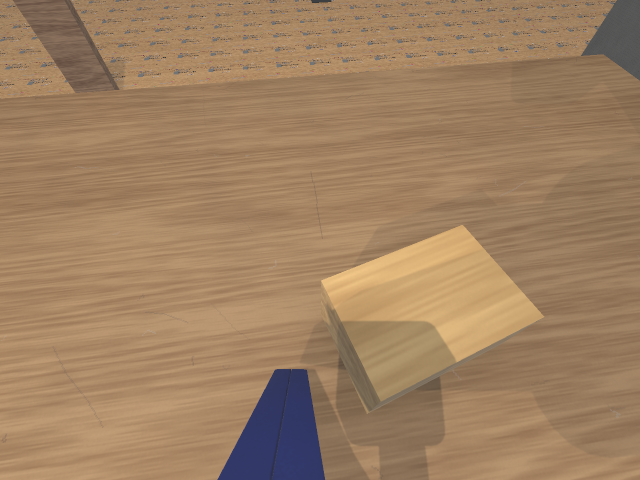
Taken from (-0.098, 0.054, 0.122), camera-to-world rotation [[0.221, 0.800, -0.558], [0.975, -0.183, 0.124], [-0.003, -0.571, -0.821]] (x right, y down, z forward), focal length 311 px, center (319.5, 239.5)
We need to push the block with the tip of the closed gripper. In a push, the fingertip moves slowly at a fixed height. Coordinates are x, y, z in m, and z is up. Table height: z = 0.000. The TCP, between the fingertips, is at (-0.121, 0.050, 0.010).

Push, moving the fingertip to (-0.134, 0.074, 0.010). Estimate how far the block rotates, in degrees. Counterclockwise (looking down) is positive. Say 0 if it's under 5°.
-9
